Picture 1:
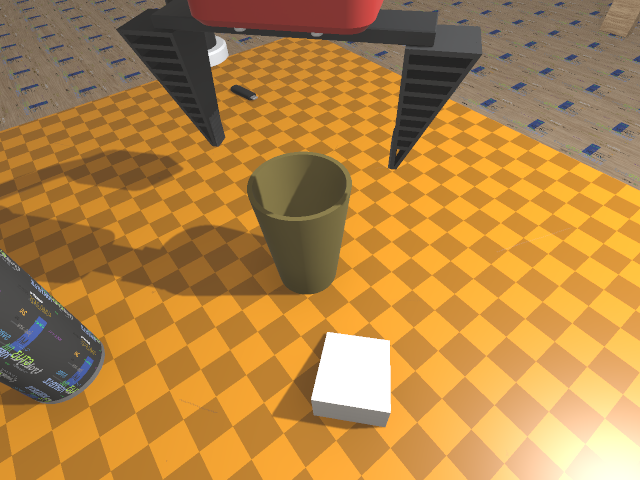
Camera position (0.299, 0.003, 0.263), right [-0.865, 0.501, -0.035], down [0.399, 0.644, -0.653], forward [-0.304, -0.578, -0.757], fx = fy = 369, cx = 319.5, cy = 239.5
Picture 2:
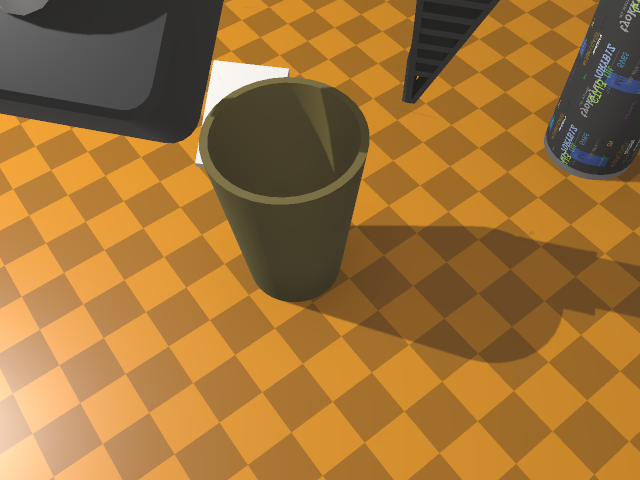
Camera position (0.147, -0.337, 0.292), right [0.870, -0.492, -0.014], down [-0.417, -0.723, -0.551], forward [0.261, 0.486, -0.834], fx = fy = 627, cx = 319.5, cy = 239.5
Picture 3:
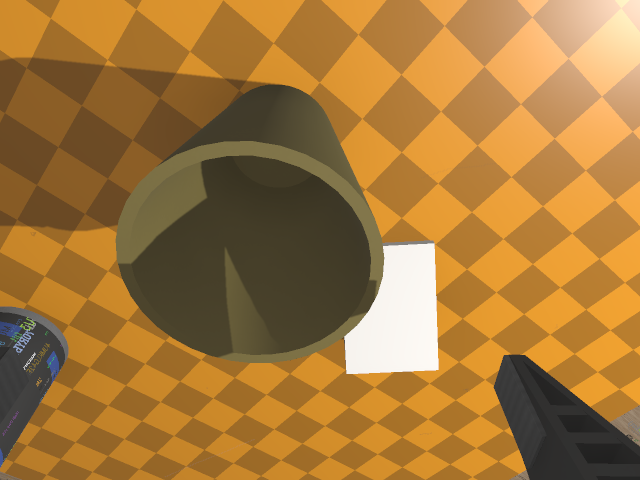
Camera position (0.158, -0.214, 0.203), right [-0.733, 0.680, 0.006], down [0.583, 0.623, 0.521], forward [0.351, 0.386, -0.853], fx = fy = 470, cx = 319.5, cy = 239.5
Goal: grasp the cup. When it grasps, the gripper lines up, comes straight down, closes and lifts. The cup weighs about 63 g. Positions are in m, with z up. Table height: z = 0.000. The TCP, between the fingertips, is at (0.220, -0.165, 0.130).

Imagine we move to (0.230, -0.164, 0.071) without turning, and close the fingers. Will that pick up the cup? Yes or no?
Yes

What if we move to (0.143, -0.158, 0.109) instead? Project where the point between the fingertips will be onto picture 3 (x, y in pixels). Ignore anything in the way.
(556, 127)

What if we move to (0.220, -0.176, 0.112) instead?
(236, 289)

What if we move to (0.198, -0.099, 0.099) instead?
(474, 367)

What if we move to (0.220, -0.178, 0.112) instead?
(229, 282)
